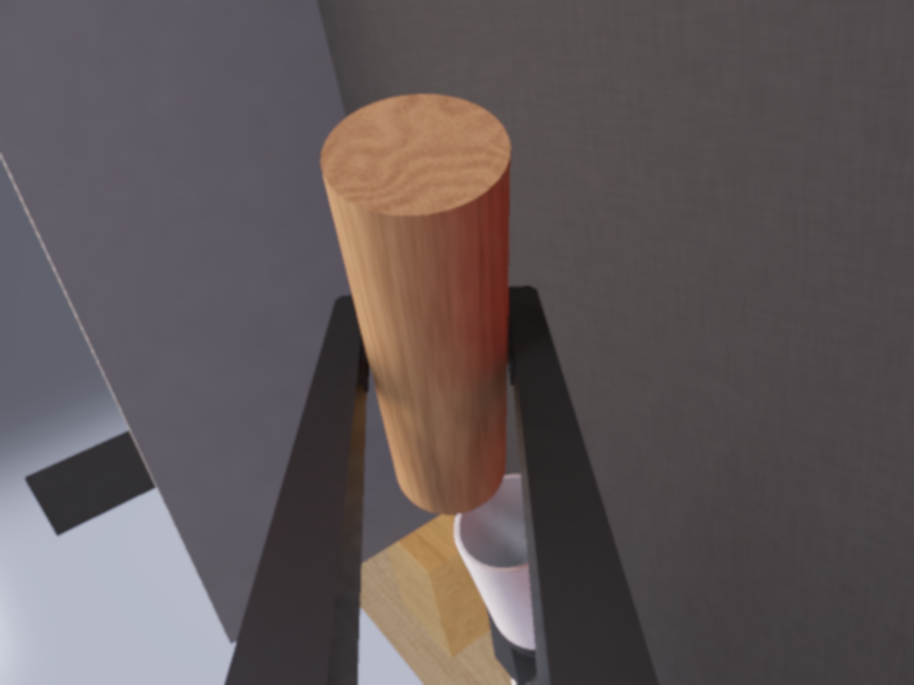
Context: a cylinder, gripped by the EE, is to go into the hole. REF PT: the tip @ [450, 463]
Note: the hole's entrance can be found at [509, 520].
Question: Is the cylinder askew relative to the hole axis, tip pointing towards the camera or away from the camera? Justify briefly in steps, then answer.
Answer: If it were straight, the cylinder would be seen about 42° from end-on
It's seen about 28° from end-on
Its tail end leans 42 - 28 = 14° towards the camera, so its tip points away from the camera
So: Away
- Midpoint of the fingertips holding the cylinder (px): [436, 298]
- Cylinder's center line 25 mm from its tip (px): [444, 410]
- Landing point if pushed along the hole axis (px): [480, 527]
